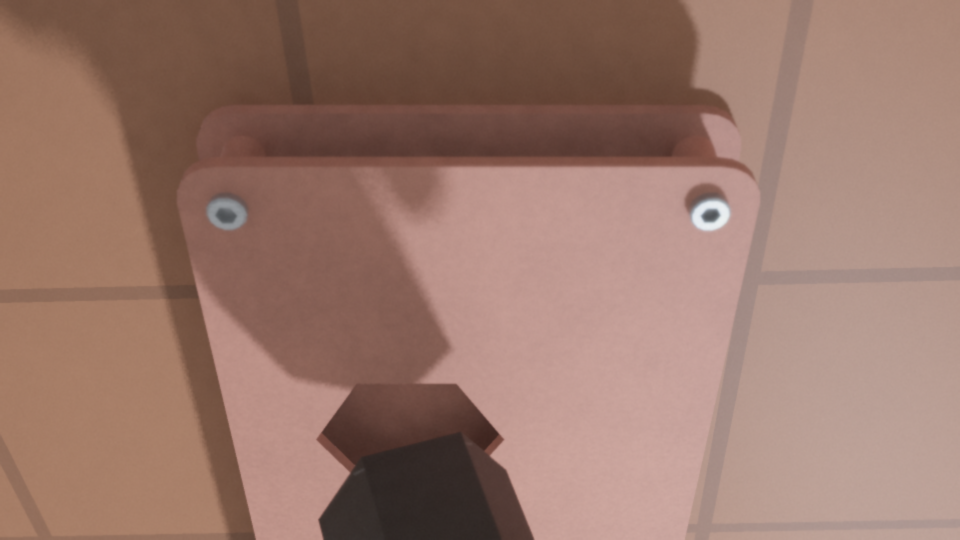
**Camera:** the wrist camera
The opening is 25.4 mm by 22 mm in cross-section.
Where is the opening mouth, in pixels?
(410, 439)
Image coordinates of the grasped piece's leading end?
(414, 494)
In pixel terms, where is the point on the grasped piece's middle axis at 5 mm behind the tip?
(425, 528)
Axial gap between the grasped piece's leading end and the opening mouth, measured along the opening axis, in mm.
13.6 mm
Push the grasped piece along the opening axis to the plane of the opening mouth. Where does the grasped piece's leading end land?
(418, 409)
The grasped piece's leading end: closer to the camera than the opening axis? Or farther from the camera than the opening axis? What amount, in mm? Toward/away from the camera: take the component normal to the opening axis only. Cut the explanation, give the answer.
6.1 mm closer
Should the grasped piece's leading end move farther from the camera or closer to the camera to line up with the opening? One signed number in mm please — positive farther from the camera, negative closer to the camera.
6.1
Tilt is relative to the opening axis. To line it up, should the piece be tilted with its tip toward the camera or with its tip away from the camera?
Tilt it 3° with its tip away from the camera.
